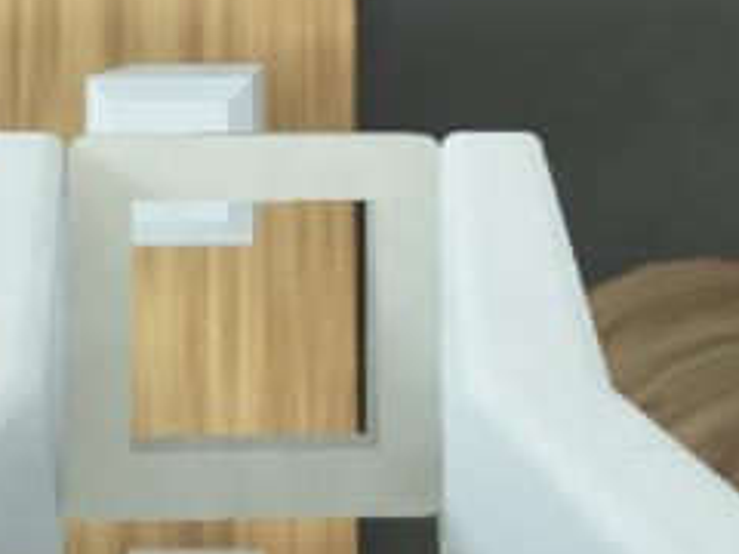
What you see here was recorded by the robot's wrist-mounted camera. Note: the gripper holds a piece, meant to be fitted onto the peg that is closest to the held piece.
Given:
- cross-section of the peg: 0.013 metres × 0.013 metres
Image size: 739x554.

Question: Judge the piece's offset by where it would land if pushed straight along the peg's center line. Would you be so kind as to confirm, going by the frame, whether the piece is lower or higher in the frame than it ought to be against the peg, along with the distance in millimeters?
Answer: Lower, 6.0 mm
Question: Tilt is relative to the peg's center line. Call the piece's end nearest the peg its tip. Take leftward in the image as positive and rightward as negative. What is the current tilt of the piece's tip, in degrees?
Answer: 5.4°
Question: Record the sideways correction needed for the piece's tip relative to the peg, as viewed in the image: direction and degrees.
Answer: Right, 5.4°
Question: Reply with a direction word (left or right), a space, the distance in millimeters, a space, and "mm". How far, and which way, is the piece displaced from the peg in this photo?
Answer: right 7.4 mm
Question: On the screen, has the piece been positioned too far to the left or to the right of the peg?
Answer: It has been positioned too far to the right.
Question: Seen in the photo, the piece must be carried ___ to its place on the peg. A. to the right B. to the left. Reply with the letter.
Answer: B
